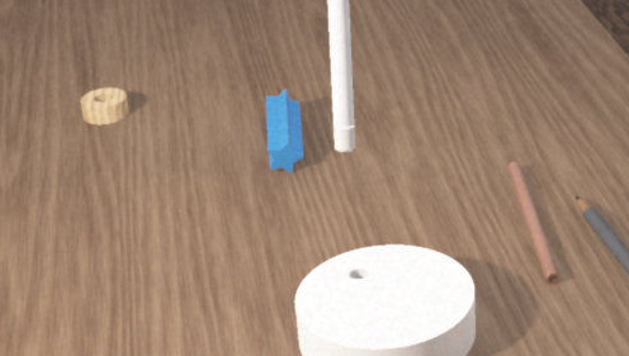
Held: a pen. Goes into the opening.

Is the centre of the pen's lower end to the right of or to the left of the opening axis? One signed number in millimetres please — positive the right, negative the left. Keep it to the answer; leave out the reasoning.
-1.9
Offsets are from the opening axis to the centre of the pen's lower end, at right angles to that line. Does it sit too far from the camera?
No.
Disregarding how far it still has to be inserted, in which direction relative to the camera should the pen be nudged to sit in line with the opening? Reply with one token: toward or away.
away
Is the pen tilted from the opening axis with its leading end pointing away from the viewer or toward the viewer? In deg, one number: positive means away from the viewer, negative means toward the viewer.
-14
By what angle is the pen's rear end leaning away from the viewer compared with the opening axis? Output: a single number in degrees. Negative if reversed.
14
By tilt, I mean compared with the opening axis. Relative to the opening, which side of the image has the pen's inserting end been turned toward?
Left
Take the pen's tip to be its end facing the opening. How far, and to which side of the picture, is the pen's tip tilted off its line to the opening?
2° to the left
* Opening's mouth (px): (359, 272)
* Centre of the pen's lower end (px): (345, 149)
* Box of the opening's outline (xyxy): [348, 266, 369, 278]
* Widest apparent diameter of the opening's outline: 20 px
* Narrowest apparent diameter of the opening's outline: 11 px
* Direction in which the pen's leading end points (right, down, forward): [0.02, 0.98, 0.21]
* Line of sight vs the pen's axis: 76 deg
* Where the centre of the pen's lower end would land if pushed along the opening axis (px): (355, 282)
